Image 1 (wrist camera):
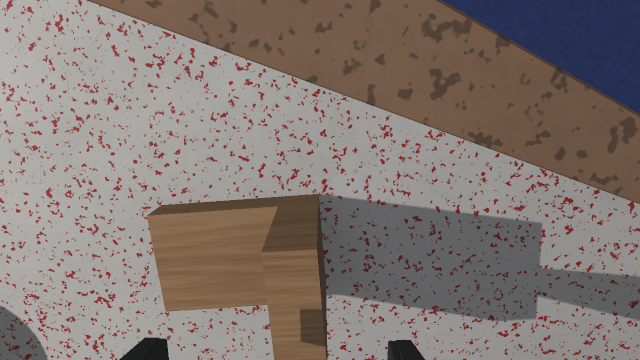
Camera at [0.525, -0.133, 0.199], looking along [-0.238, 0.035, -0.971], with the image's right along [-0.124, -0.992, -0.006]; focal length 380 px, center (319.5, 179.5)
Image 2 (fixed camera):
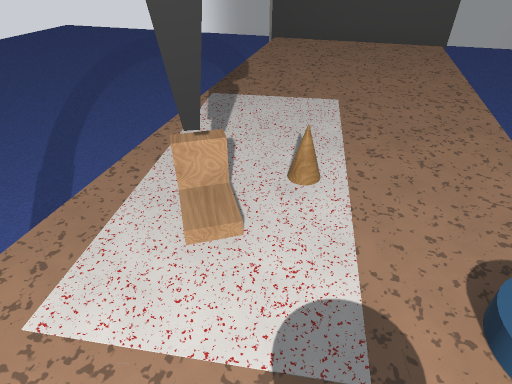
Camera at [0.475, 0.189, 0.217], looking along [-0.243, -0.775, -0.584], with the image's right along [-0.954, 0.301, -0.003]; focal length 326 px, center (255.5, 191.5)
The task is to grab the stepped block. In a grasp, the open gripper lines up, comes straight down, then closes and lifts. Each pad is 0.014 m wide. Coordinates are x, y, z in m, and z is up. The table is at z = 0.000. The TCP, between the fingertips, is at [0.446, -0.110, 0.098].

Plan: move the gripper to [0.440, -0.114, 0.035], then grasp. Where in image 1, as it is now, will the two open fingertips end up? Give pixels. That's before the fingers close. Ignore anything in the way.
[232, 272] and [374, 273]

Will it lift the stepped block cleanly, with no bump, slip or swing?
Yes
